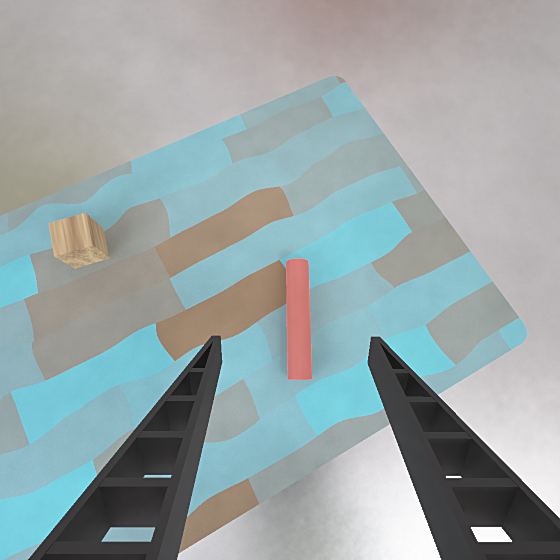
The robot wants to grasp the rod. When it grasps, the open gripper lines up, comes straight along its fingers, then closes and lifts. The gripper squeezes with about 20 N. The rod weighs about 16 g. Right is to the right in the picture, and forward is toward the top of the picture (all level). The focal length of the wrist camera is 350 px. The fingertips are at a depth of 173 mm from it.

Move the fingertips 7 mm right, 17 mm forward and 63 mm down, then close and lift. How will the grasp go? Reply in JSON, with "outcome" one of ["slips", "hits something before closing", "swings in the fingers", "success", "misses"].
{"outcome": "success"}
